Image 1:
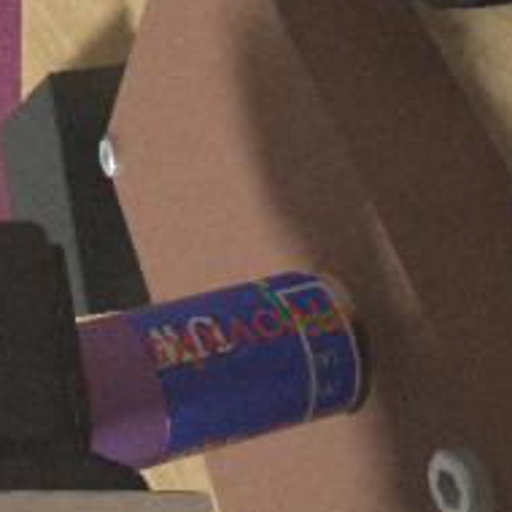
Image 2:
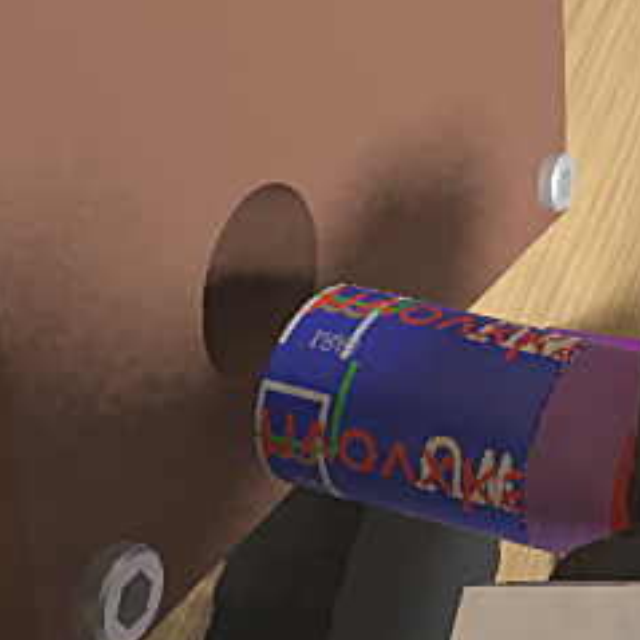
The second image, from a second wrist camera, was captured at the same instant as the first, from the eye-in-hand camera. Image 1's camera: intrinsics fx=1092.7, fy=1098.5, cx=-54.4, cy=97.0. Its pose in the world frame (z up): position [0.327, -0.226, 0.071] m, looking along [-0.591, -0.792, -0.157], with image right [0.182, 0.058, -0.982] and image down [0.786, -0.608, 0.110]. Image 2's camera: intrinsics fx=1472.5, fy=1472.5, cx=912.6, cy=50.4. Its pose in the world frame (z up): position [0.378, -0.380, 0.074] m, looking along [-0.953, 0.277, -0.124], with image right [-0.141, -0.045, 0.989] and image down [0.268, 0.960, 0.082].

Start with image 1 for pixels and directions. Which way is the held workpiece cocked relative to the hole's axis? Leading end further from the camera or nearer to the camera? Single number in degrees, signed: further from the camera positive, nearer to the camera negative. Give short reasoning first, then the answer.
If it were straight, the held workpiece would be seen about 64° from end-on
It's seen about 59° from end-on
Its tail end leans 64 - 59 = 5° nearer to the camera, so its leading end points further from the camera
So: 5

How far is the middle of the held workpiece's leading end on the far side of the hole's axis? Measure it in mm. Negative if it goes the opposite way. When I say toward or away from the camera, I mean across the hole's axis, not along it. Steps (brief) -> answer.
Image 1: leading end at (316, 341), hole at (332, 341)
Image 2: leading end at (316, 380), hole at (263, 284)
Let g be the gap along the axis, d the offset away from image 1's camera, and s the offset downward in image 1
s ≈ -0.3 mm
In image 1 it looks 1.5 mm out along the axis: 0.9 g + 0.44 d = 1.5
In image 2 it looks 6.4 mm across the axis (down is positive): -0.99 d + 0.12 s = 6.4
Solving: g = 4.8 mm, d = -6.5 mm
So: -6.5
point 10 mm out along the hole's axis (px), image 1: (244, 355)
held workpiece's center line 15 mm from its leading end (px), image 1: (182, 376)
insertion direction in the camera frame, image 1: [0.98, -0.11, 0.16]
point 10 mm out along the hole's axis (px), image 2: (393, 298)
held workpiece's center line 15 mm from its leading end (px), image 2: (503, 427)
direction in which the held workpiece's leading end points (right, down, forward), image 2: [-0.96, -0.17, 0.22]
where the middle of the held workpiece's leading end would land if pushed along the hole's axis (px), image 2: (254, 373)
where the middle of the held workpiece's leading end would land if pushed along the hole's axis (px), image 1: (361, 334)
